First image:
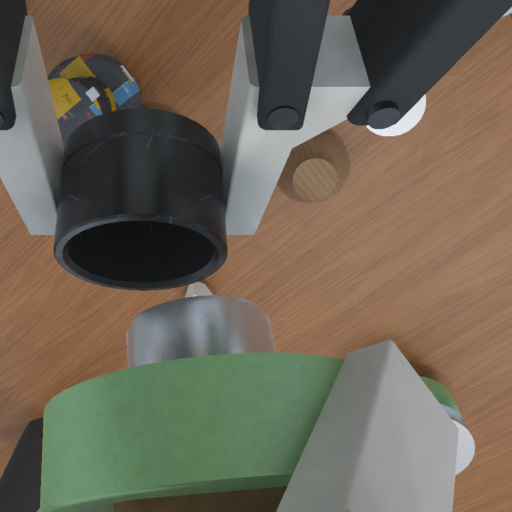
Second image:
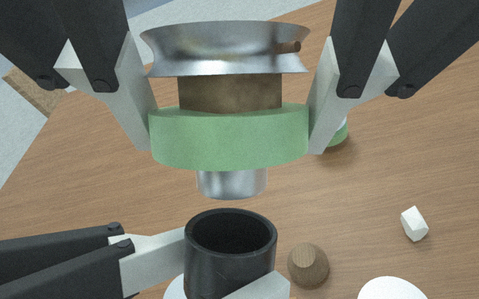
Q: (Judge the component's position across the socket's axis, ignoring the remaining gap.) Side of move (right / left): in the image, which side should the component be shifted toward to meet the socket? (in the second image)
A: Right
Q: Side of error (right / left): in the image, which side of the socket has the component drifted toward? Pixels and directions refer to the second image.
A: Left
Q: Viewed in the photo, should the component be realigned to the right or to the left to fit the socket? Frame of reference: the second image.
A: Right
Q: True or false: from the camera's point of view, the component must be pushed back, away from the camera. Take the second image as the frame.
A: False
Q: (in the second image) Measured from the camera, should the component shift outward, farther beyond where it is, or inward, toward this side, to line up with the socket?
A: Inward
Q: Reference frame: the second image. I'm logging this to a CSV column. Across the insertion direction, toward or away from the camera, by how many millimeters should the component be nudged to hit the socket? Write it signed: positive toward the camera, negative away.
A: 13.2
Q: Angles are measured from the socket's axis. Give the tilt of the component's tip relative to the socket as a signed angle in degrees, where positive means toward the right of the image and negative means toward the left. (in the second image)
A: +5.5°
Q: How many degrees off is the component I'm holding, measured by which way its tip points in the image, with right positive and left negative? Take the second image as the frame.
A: 5.5°
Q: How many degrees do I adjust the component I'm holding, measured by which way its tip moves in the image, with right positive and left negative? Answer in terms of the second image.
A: -5.5°
